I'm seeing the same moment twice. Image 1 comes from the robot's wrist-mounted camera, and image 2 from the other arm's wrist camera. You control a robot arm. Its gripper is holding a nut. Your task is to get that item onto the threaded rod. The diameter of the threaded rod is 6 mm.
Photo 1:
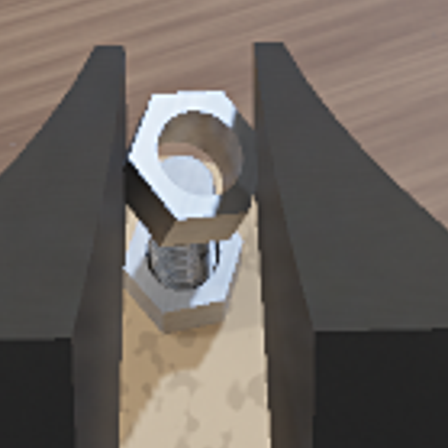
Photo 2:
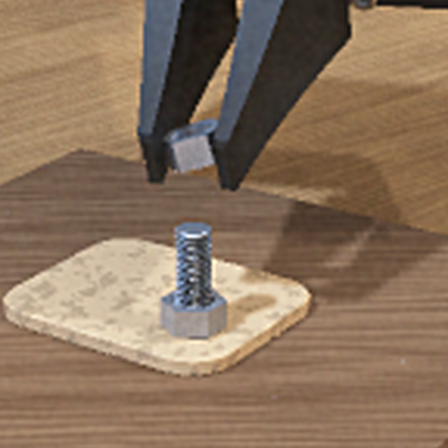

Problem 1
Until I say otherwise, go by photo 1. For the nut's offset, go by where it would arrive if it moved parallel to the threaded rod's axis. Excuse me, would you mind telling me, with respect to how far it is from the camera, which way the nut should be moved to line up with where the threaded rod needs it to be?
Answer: Farther from the camera
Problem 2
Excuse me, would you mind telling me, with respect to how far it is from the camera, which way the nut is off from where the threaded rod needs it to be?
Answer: Too near the camera
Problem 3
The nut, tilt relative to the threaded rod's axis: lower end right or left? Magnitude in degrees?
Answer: 16.7° left
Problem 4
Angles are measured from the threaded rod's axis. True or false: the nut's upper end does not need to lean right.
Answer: true
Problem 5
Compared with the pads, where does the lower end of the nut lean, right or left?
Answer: Left
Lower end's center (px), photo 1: x=181, y=183
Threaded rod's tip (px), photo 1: x=180, y=186
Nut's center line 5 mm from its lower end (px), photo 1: x=199, y=153
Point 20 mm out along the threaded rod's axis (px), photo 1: x=177, y=60
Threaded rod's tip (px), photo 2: x=193, y=228
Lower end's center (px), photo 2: x=200, y=160
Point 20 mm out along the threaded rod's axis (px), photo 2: x=193, y=110
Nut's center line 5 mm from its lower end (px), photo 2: x=191, y=131
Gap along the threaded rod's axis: 10 mm
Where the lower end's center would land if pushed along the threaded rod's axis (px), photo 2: x=200, y=217
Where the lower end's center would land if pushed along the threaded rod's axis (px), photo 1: x=182, y=240
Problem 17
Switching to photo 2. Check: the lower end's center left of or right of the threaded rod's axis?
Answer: Right
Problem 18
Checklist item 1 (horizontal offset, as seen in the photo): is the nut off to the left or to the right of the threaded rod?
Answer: Right
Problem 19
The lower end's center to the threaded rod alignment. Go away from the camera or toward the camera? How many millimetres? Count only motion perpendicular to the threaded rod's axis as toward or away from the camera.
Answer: 4 mm toward
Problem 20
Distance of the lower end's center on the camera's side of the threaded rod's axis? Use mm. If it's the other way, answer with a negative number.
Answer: -4
